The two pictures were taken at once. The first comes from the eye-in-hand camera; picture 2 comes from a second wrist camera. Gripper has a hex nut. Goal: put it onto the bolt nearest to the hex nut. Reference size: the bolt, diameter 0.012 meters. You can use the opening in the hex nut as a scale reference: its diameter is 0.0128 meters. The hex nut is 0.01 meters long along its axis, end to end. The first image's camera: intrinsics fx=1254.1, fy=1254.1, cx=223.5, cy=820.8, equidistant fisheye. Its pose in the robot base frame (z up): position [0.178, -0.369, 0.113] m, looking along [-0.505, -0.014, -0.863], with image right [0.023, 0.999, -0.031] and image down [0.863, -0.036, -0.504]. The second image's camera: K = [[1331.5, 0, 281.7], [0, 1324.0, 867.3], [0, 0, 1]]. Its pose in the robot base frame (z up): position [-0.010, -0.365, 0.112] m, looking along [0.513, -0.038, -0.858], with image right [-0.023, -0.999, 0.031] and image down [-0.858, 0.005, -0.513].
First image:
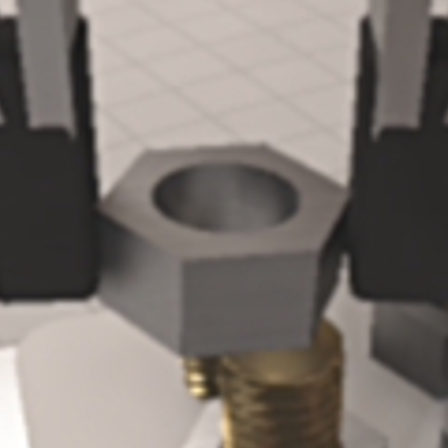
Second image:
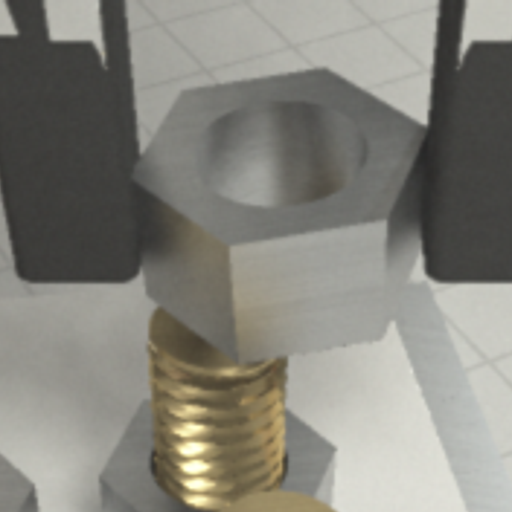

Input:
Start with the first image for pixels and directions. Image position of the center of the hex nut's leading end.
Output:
(221, 292)
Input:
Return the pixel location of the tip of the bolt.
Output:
(281, 339)
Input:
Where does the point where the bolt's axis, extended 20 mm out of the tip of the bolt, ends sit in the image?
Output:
(281, 152)
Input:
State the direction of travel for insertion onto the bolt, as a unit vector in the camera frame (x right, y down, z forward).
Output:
[0.03, 0.50, 0.86]
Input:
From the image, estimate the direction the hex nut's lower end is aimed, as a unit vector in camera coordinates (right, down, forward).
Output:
[-0.04, 0.53, 0.85]
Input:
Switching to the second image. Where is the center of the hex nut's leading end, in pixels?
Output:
(285, 275)
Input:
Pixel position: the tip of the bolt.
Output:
(217, 325)
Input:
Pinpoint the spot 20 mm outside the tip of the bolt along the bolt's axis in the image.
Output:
(214, 78)
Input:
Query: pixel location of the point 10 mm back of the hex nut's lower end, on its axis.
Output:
(279, 154)
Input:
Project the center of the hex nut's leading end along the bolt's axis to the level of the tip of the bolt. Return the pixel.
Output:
(283, 331)
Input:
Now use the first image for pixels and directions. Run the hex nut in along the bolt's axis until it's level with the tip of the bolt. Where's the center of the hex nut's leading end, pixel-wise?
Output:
(223, 336)
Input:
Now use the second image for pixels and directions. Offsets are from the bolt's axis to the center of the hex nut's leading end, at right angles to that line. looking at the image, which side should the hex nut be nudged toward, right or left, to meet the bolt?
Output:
left
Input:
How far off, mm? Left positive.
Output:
-5.4 mm
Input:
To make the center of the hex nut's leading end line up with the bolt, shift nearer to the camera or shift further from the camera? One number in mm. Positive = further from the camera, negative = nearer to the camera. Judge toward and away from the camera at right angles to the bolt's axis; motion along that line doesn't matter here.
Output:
0.6
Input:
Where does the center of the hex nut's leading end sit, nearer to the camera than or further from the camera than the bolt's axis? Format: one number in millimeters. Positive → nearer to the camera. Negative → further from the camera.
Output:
0.6
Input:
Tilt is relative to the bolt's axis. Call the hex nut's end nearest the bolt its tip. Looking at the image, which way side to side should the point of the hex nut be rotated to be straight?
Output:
Left
